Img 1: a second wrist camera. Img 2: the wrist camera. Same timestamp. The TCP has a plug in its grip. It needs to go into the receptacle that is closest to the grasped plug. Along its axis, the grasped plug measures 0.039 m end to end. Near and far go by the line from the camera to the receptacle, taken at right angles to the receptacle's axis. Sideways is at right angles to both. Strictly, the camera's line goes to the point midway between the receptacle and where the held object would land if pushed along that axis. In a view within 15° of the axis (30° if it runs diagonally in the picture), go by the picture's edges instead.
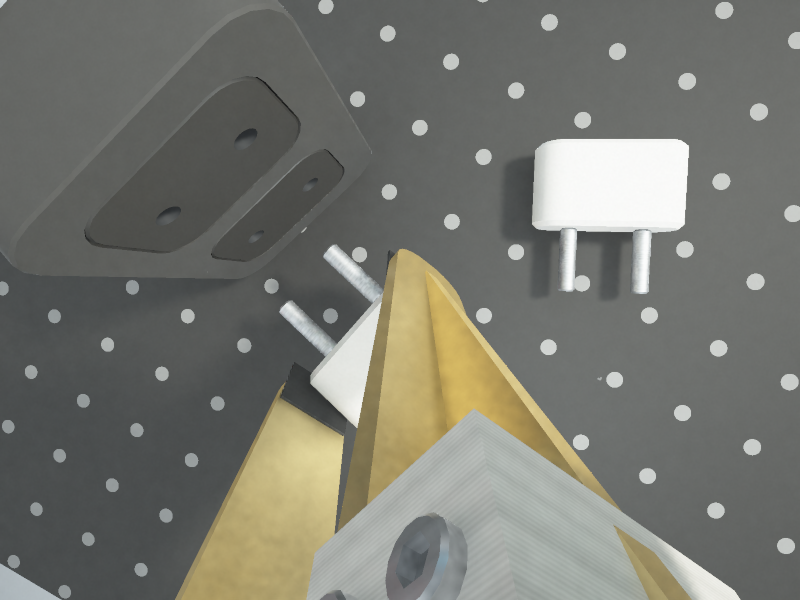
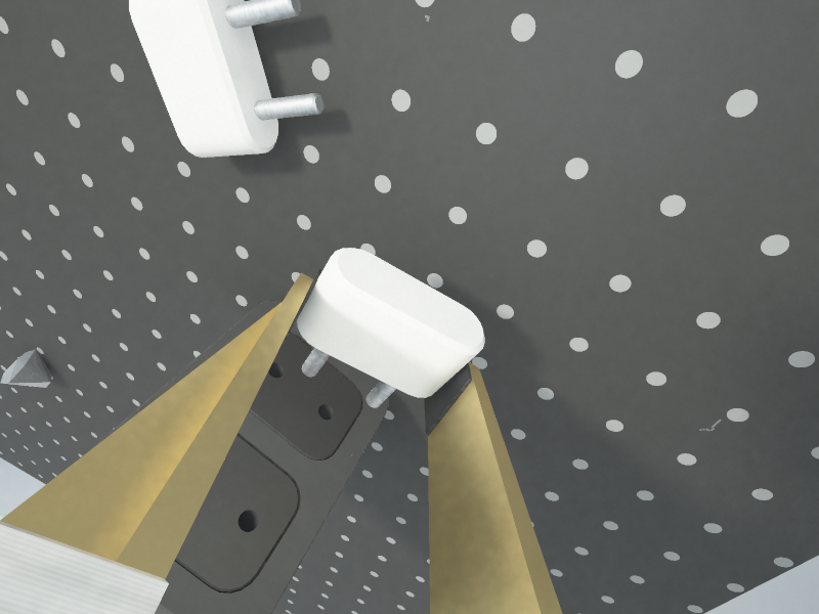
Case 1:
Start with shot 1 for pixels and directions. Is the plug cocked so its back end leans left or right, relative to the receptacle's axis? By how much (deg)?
5 degrees right
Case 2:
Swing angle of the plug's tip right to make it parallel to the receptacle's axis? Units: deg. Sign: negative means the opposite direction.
5
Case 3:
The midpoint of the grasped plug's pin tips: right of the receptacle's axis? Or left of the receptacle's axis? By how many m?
0.0068 m left
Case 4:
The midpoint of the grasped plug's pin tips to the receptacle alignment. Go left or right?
Right
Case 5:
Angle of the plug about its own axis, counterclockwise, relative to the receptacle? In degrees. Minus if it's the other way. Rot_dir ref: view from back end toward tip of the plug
13
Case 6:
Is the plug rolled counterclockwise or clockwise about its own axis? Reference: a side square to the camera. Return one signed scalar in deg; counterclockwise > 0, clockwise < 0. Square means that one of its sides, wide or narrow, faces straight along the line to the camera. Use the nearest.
25
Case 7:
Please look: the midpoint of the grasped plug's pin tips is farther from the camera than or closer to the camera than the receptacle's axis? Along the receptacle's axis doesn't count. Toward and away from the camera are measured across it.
Closer
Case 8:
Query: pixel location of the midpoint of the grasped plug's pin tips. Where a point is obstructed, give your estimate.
x=305, y=278
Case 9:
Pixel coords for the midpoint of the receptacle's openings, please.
x=283, y=211
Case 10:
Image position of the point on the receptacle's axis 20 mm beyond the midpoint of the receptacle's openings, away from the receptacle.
x=335, y=270
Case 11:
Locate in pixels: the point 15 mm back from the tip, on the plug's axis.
x=349, y=320
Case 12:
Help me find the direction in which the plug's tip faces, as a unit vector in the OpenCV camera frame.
[-0.73, -0.68, 0.05]
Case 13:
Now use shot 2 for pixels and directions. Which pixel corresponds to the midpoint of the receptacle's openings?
x=301, y=391
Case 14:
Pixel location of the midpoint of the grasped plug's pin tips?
x=341, y=386
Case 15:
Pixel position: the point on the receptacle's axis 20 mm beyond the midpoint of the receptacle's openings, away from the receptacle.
x=332, y=360
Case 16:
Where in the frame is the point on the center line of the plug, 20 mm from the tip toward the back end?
x=374, y=345
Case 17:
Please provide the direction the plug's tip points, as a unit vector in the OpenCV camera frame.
[-0.49, 0.59, 0.64]
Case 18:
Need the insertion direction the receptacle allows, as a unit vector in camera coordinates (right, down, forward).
[-0.56, 0.53, 0.64]
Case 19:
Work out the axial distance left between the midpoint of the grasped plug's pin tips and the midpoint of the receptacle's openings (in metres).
0.0168
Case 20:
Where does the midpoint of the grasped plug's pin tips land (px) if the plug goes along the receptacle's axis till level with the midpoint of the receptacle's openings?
x=314, y=410
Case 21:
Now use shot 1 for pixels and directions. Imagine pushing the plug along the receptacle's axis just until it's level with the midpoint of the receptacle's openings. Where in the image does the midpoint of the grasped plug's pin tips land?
x=261, y=227
